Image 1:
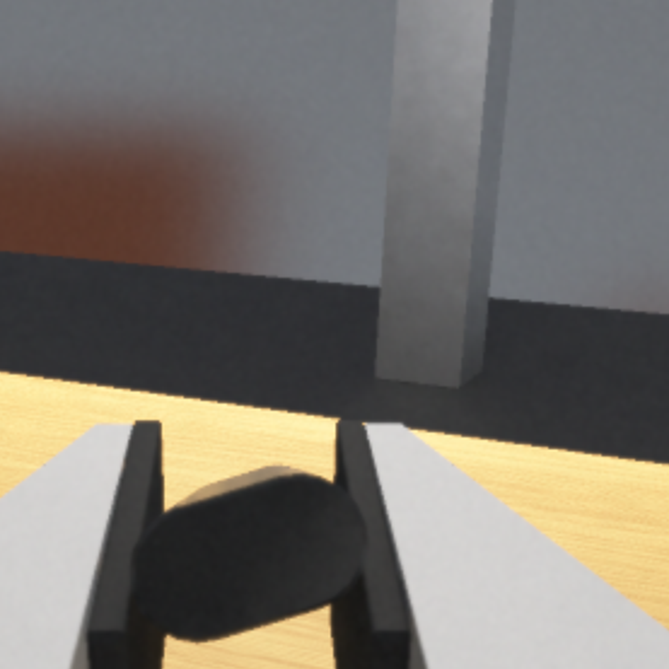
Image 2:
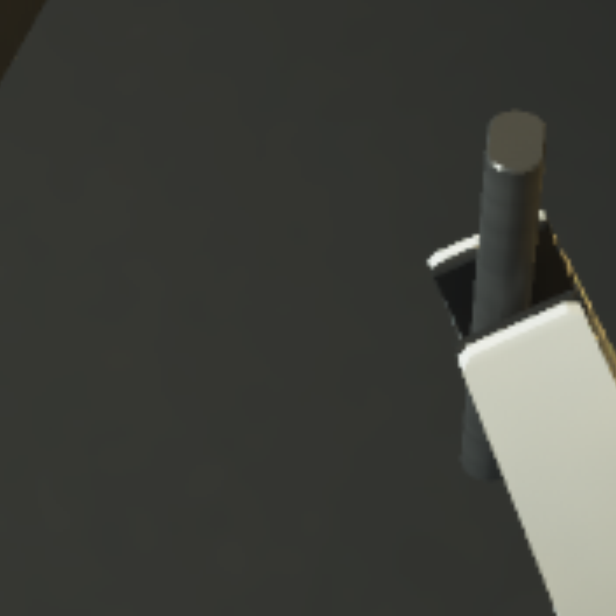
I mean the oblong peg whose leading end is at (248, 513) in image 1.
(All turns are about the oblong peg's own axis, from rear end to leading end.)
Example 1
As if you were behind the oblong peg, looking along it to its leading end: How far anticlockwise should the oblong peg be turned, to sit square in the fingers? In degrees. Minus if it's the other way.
-17

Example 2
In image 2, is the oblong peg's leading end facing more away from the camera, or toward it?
Toward

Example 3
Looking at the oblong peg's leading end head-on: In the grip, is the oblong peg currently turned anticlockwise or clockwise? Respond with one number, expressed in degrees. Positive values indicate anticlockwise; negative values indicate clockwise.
-17

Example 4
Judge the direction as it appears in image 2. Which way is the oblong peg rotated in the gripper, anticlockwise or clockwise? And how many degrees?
Clockwise, 17°
